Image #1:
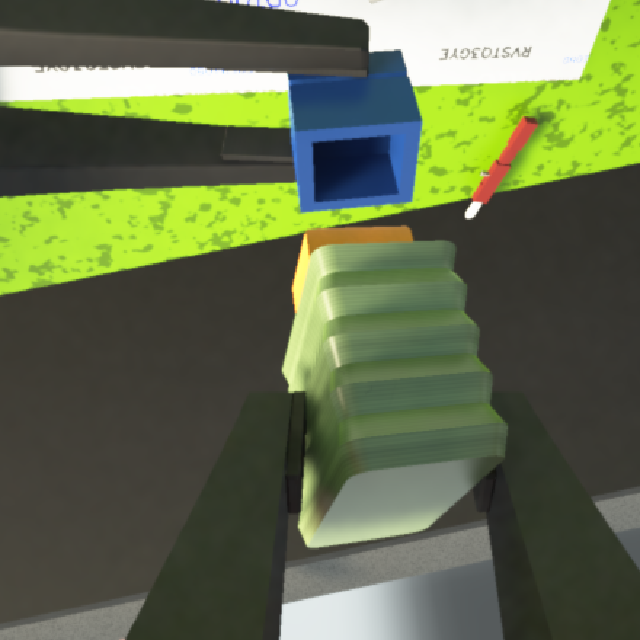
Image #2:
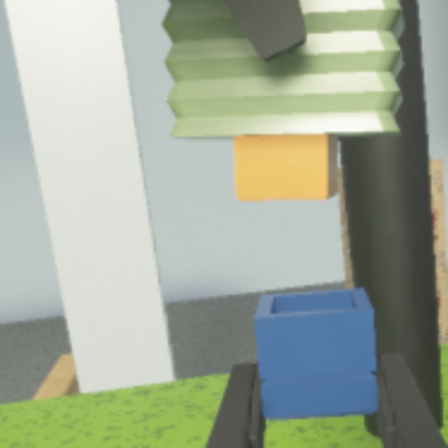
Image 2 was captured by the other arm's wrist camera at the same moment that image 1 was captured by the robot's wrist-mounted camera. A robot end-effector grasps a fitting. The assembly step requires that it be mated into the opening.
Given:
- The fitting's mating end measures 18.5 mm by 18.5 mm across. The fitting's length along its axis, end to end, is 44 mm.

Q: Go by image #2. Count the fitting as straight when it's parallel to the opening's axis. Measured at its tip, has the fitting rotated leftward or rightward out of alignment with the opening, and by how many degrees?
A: Leftward, 3°
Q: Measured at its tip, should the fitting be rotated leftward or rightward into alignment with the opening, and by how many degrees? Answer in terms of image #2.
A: Rightward, 3°
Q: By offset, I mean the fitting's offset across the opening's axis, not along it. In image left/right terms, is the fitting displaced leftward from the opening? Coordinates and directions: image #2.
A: Yes
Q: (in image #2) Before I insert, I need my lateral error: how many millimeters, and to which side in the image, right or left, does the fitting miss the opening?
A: 3.5 mm, left
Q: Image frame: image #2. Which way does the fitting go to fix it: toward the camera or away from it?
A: Away from the camera, 5.3 mm.
